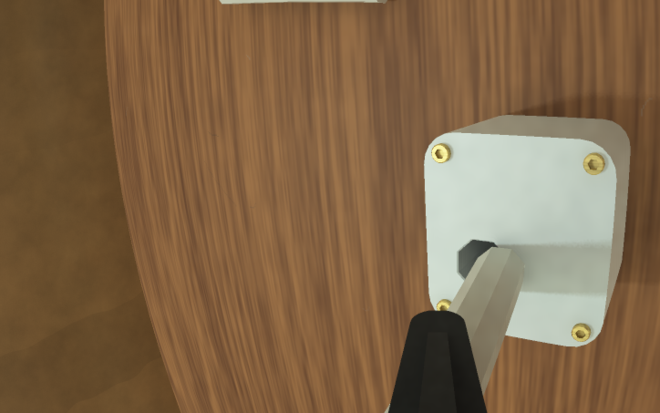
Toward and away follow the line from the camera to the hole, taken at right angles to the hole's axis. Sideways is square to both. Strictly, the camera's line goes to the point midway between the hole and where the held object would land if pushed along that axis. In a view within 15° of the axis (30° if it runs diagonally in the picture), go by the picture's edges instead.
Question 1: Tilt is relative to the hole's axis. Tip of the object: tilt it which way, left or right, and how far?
7° to the right
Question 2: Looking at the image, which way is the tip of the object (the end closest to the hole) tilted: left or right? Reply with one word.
left
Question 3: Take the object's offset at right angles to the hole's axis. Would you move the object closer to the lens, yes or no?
No
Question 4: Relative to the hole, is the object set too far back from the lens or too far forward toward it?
Too far forward toward the lens, 4 mm.
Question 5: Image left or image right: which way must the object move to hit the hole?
Image left
